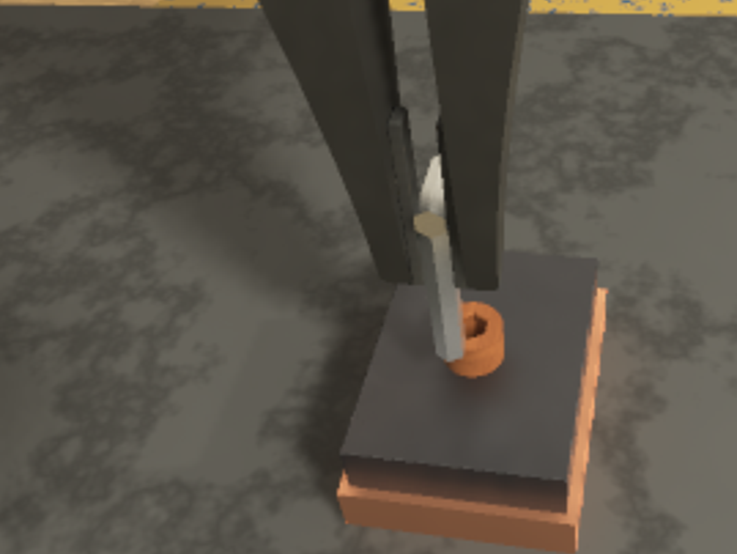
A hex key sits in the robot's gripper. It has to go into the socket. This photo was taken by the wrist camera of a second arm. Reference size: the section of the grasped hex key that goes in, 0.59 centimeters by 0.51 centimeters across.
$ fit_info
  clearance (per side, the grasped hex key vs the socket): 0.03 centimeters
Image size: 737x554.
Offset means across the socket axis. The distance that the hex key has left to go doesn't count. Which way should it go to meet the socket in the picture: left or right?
Right

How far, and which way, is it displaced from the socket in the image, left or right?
4 mm left

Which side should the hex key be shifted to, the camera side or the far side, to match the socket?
The far side, 7 mm.

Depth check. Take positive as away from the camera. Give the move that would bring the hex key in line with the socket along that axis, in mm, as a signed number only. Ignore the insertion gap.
+7

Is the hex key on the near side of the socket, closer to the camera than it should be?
Yes
